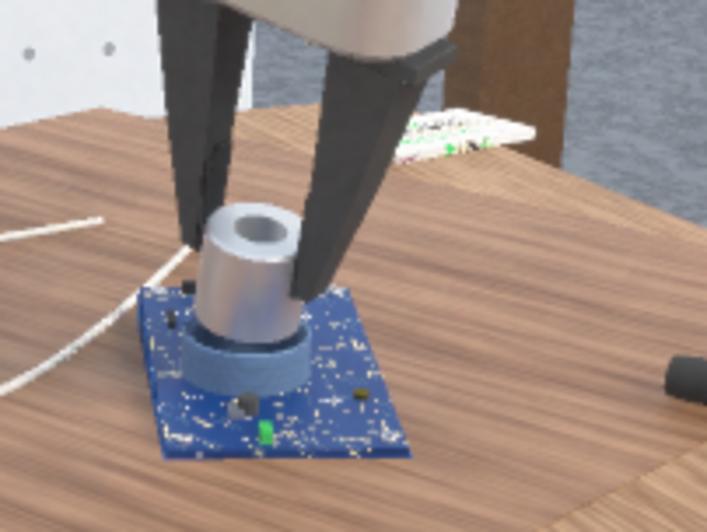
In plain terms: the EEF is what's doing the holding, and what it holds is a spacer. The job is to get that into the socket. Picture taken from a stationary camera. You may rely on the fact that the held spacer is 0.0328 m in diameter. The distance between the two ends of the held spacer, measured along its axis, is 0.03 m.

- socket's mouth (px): [246, 330]
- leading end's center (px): [247, 312]
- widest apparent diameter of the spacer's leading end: 108 px
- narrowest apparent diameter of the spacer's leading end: 58 px
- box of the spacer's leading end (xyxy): [193, 283, 300, 343]
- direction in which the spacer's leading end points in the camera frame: [-0.14, 0.81, 0.57]
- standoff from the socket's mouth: 5.2 mm
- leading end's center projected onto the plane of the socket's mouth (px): [246, 328]
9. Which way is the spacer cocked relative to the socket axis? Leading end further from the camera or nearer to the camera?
further
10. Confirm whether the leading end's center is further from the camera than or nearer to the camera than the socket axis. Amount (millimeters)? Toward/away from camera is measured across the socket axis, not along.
Hard to tell from this view: somewhere between 2.0 mm nearer and 10.0 mm further. A closer look or another angle would help.
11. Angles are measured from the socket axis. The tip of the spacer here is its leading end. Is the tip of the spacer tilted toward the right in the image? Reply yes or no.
no
